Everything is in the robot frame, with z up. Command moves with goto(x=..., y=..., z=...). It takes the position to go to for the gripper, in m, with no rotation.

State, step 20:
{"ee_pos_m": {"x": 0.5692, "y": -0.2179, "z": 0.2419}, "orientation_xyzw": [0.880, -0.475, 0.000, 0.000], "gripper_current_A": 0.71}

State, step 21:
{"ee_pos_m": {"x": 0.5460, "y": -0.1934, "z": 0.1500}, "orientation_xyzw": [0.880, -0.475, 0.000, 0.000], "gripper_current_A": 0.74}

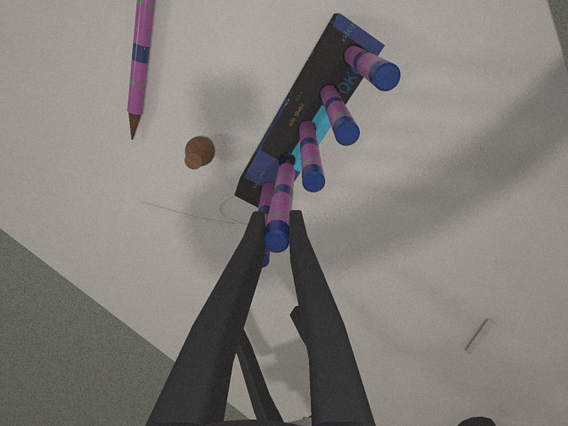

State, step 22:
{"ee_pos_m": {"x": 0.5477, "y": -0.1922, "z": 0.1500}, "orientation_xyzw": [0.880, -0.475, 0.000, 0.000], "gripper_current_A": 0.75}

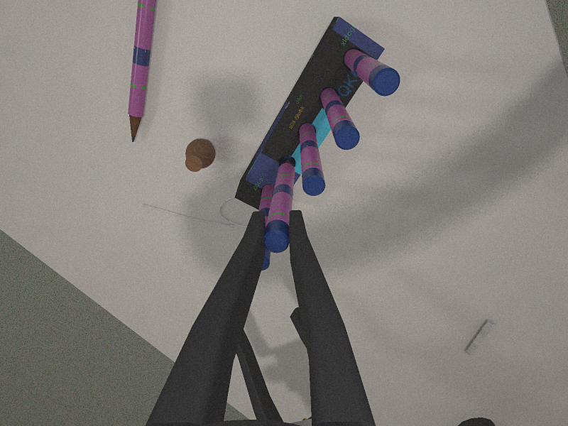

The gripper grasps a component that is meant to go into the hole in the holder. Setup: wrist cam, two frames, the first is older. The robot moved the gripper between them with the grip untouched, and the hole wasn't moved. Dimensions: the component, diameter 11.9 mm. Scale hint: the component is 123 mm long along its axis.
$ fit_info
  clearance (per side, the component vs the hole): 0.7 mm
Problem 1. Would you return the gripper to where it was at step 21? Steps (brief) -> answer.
Now at {"x": 0.5477, "y": -0.1922, "z": 0.1500}
Move by {"x": -0.0017, "y": -0.0012, "z": 0.0000}
x: 0.5477 - 0.0017 = 0.5460
y: -0.1922 - 0.0012 = -0.1934
z: 0.1500 + 0.0000 = 0.1500
Final answer: goto(x=0.5460, y=-0.1934, z=0.1500)
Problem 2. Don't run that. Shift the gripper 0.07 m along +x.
goto(x=0.6177, y=-0.1922, z=0.1500)
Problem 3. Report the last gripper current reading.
0.75 A
